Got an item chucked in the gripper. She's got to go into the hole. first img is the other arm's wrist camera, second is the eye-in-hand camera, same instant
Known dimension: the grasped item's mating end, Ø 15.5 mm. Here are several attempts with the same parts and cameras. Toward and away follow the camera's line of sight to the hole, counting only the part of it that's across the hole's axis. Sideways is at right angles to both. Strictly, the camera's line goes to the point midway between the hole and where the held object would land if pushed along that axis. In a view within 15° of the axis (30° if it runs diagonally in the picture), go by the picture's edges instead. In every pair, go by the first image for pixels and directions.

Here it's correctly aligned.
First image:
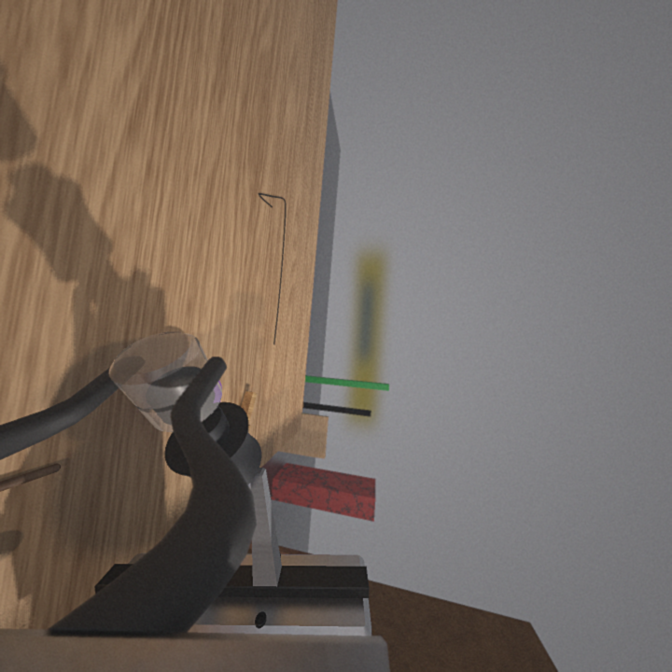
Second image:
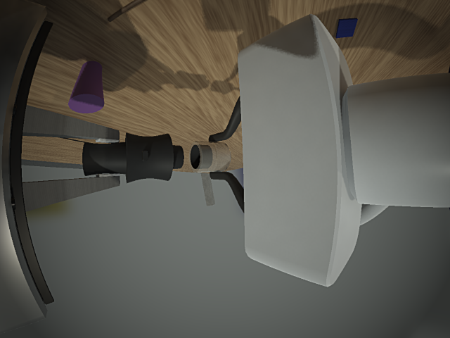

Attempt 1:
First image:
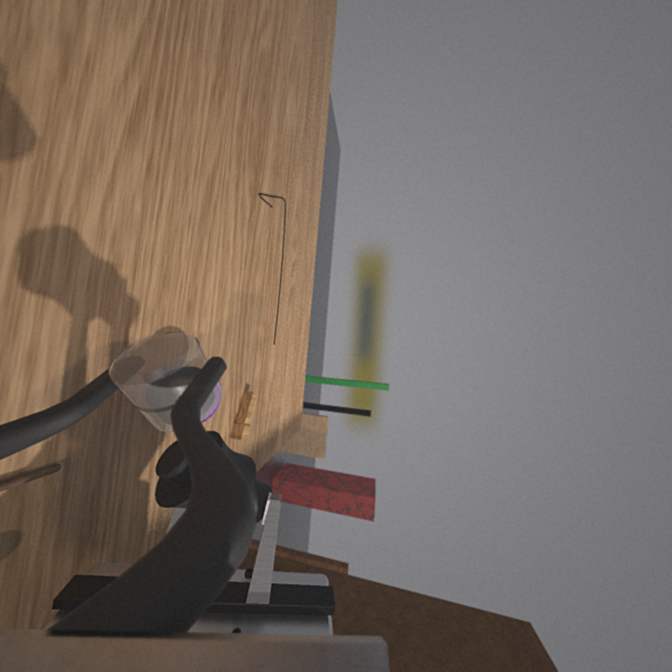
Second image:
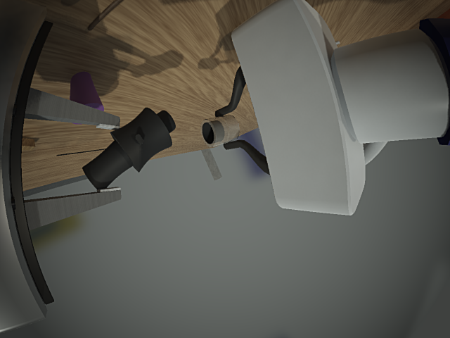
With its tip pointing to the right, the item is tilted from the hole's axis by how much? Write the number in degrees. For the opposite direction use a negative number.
-13

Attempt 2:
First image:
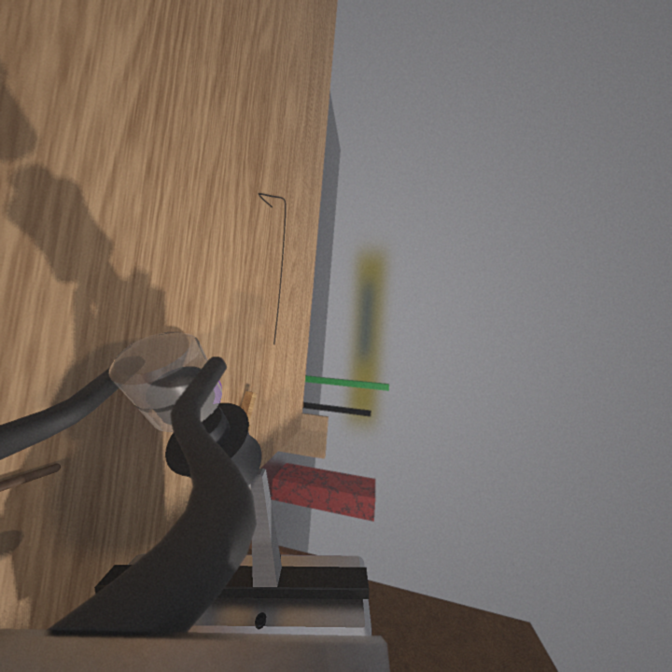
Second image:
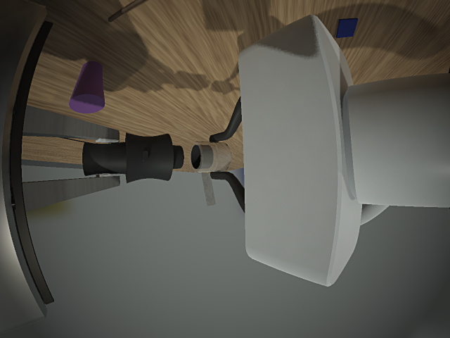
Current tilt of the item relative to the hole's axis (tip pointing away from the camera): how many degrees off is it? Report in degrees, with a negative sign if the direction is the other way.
0
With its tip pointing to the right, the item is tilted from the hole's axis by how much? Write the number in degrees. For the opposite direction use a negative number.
0

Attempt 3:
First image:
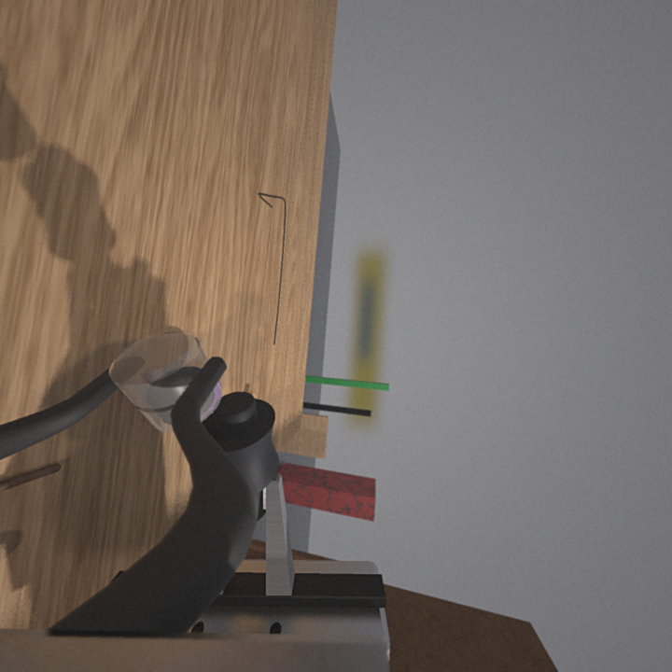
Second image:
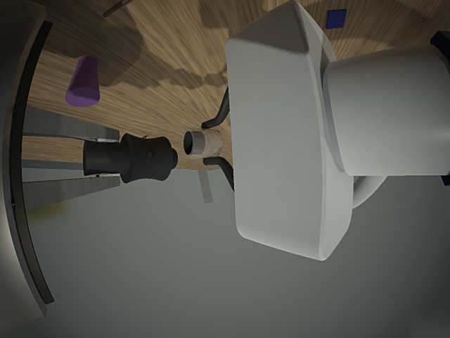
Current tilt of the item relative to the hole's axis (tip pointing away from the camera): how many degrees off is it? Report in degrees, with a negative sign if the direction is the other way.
10
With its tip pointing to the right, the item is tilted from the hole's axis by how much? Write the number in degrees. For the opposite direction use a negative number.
12

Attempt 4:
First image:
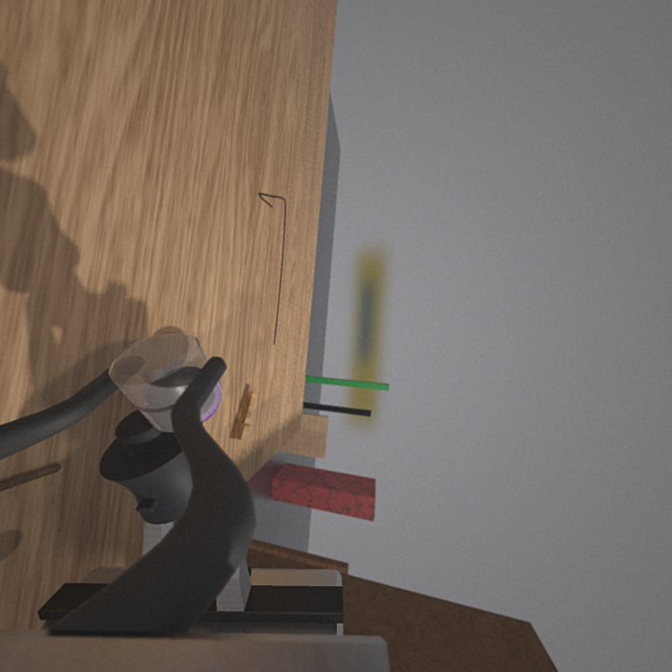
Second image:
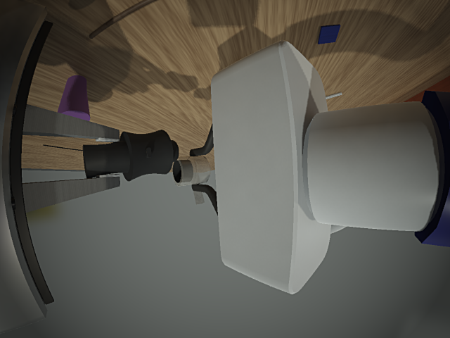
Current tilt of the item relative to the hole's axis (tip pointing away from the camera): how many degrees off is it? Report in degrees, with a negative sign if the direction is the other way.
10
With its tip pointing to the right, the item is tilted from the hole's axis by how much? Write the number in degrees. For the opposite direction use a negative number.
5

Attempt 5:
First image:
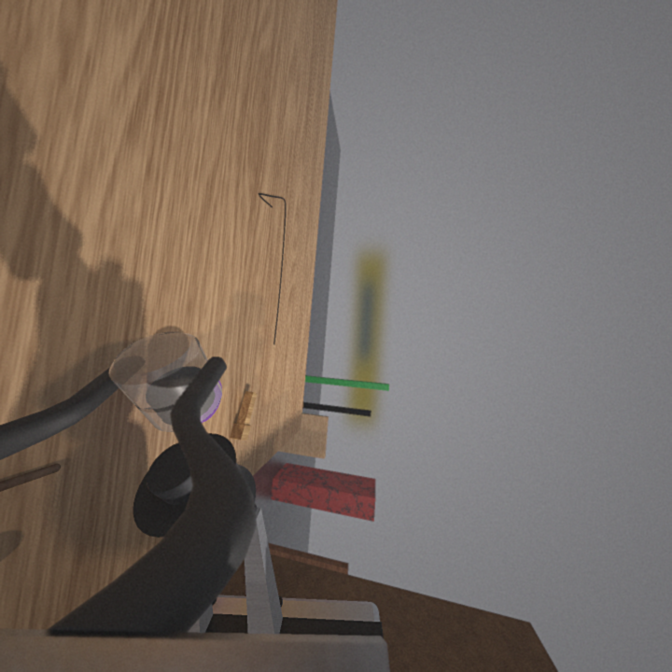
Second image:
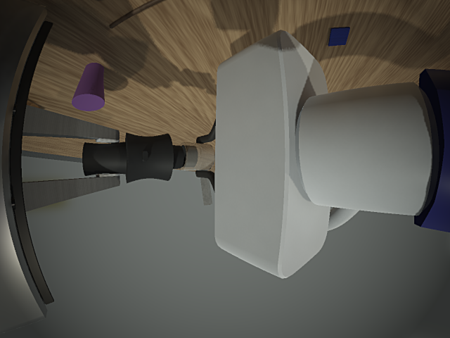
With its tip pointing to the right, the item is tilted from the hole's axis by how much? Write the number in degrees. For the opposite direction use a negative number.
-1
